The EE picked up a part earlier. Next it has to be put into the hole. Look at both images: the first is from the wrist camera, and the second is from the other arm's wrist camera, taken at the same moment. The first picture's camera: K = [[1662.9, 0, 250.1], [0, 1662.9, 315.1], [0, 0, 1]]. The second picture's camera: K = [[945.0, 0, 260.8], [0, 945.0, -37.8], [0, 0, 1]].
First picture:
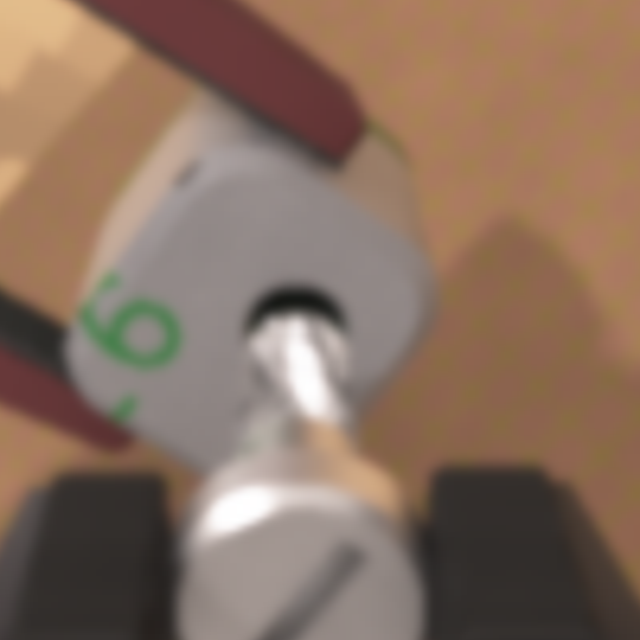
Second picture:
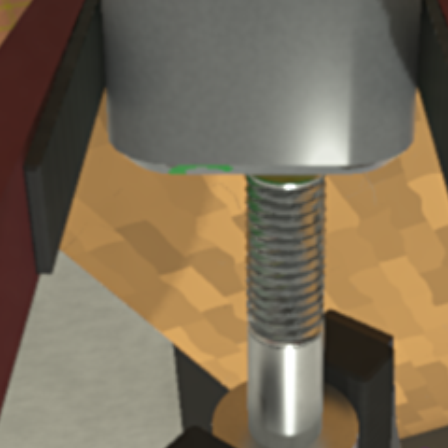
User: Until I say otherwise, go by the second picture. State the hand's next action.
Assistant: It's lined up and straight, so push it straight in.
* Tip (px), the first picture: (296, 361)
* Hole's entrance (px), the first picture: (296, 332)
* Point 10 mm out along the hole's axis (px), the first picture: (296, 373)
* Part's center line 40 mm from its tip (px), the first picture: (300, 583)
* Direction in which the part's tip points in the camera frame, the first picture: [0.02, -0.37, 0.93]
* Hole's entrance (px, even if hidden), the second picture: (286, 109)
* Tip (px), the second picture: (285, 164)
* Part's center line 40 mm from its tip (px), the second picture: (285, 440)
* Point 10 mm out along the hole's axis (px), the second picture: (285, 186)
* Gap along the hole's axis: 7 mm
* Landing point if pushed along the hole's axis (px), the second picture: (286, 109)
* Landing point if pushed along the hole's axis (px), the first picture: (296, 332)
